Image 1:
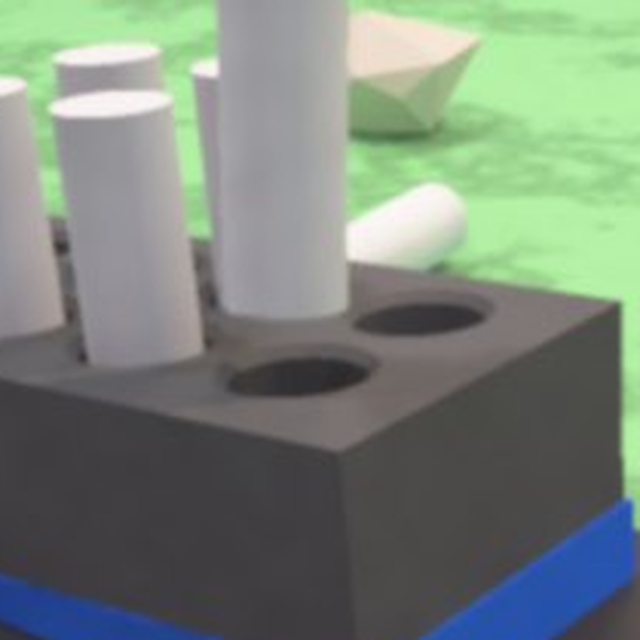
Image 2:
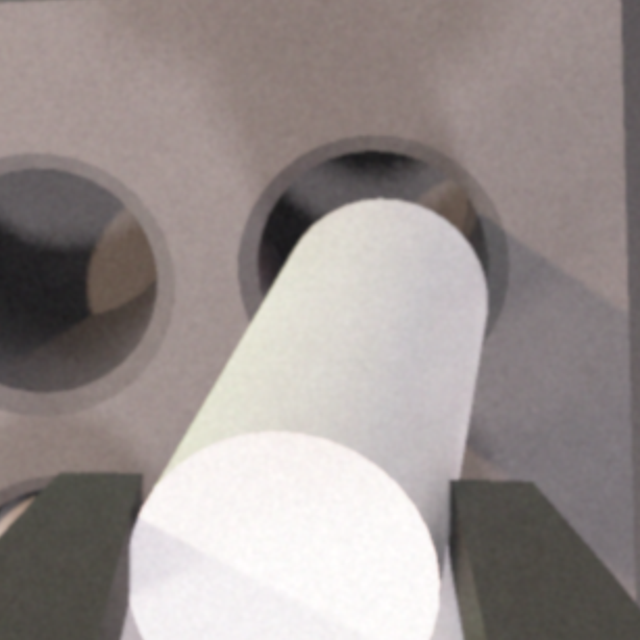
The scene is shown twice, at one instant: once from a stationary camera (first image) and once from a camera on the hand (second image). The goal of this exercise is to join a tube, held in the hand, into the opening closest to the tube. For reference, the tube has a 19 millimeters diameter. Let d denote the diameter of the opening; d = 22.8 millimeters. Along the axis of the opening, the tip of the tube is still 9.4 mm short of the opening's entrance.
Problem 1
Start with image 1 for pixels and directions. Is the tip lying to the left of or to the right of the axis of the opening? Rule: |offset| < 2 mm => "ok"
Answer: ok
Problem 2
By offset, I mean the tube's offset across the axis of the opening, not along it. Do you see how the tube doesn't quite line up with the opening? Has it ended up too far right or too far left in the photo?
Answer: It's ended up too far left.
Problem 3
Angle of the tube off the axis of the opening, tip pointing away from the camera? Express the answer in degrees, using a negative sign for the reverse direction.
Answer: -5
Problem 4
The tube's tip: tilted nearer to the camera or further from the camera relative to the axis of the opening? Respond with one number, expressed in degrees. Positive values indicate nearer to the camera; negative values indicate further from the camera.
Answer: +5
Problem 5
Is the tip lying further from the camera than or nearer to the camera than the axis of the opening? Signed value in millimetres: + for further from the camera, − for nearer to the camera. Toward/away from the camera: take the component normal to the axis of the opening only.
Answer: 0
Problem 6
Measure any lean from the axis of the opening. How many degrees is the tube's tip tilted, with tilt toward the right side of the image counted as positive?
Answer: -5°
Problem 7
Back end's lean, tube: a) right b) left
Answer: a
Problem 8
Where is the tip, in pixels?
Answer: (285, 312)
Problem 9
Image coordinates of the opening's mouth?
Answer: (296, 369)
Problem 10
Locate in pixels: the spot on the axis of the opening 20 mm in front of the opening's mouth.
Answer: (284, 242)
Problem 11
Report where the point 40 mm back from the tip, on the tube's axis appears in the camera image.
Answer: (282, 34)
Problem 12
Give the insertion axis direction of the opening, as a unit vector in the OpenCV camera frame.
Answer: [0.05, 0.86, 0.50]
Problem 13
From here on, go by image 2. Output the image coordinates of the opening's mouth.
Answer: (373, 268)
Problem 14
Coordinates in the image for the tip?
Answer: (385, 297)
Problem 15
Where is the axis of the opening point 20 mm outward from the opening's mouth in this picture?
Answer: (380, 324)
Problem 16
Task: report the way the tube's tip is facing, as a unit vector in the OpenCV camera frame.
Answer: [0.12, -0.19, 0.97]
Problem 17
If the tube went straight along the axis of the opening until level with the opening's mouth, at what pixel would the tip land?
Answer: (382, 272)
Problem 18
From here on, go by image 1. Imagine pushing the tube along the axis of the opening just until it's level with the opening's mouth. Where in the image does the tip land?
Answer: (291, 370)
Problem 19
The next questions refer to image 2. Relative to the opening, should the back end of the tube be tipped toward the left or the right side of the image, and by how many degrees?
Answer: Toward the right side, 7 degrees
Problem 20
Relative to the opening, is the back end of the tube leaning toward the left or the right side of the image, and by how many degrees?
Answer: Toward the left side, 7 degrees
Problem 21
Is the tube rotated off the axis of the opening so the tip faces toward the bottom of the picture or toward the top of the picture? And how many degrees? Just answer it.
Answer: 0°
